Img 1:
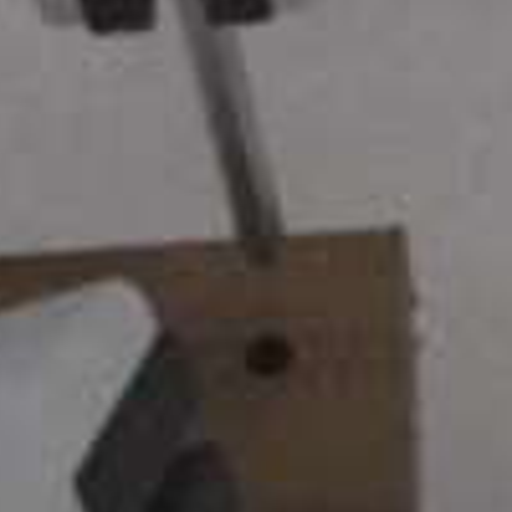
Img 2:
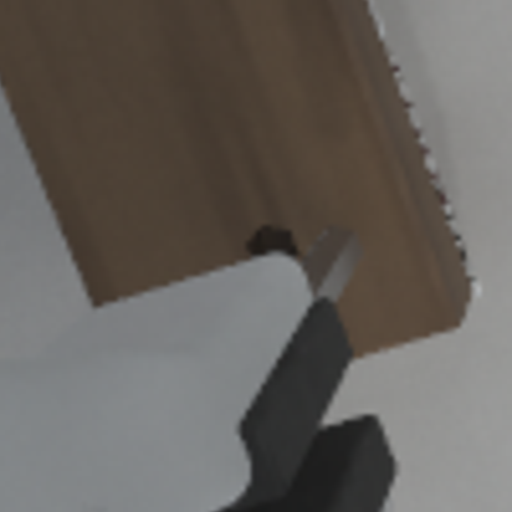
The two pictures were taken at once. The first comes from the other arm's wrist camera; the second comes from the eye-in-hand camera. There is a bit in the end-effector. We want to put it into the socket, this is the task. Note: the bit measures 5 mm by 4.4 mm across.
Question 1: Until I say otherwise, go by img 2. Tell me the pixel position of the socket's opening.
(272, 249)

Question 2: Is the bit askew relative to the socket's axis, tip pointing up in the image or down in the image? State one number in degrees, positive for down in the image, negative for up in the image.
0

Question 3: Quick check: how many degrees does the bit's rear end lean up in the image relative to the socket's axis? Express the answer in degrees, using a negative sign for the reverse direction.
0

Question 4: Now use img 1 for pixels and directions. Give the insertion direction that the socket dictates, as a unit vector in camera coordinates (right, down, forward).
[0.02, 0.59, 0.80]

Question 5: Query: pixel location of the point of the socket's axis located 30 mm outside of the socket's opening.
(222, 183)

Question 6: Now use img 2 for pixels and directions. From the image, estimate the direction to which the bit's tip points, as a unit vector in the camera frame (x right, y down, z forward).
[0.00, -0.25, 0.97]

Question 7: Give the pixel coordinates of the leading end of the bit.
(339, 246)

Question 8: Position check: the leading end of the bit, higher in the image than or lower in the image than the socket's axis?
higher

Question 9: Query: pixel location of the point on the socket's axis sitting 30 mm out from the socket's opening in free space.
(202, 347)

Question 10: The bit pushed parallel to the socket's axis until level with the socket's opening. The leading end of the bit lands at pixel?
(350, 229)

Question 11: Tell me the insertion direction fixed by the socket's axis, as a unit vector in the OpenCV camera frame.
[0.00, -0.25, 0.97]

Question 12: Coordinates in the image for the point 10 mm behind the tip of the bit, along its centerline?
(320, 277)

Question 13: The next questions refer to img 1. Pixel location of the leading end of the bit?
(264, 252)

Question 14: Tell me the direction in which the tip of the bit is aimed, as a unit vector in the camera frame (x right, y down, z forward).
[0.02, 0.59, 0.80]

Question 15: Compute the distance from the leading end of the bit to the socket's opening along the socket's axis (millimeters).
6

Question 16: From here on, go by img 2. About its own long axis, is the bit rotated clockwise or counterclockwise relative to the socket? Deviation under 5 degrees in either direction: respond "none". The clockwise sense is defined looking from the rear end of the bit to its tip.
none

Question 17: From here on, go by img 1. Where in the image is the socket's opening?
(268, 354)

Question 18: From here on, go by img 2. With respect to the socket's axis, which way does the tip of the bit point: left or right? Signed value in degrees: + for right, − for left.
0

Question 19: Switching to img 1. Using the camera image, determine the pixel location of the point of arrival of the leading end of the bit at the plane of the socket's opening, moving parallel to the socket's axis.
(273, 286)

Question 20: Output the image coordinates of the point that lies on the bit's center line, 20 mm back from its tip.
(235, 135)

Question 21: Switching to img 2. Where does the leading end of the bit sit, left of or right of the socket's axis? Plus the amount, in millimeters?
8 mm right

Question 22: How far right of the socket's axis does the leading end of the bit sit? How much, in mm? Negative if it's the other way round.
8

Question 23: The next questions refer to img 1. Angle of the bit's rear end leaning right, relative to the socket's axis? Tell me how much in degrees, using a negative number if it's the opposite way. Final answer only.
0
